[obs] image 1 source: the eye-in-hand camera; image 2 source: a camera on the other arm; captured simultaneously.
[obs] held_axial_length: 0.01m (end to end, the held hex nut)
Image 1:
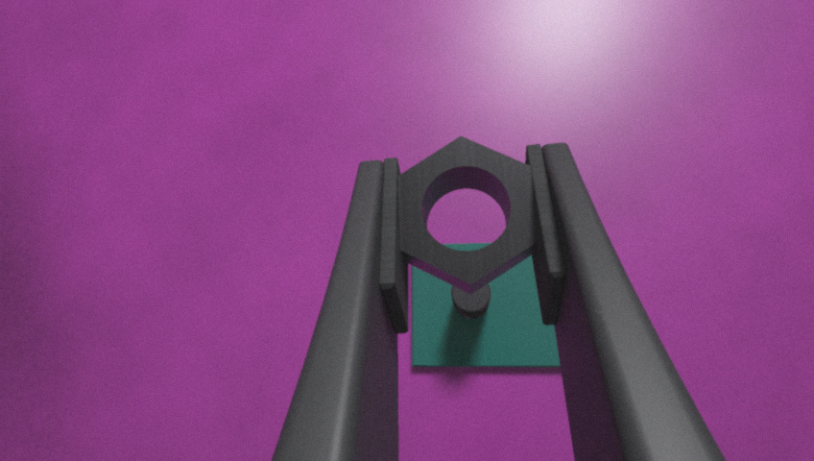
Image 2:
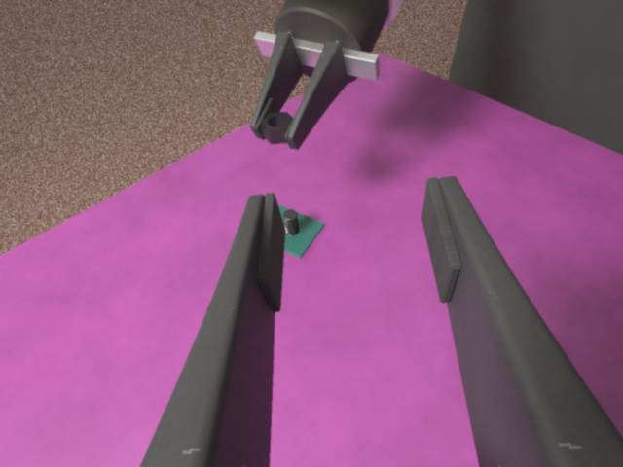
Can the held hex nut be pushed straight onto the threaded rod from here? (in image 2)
Yes. It's lined up and straight, so guide it straight on.
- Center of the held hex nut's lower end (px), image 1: (466, 226)
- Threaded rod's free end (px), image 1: (470, 292)
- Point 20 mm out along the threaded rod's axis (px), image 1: (470, 281)
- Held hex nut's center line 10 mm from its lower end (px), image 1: (465, 208)
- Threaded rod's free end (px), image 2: (290, 214)
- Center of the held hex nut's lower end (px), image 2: (279, 134)
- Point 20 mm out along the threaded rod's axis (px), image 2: (287, 196)
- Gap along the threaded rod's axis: 76.1 mm
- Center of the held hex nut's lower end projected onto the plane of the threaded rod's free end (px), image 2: (290, 214)
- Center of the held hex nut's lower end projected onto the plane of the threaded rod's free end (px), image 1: (470, 292)
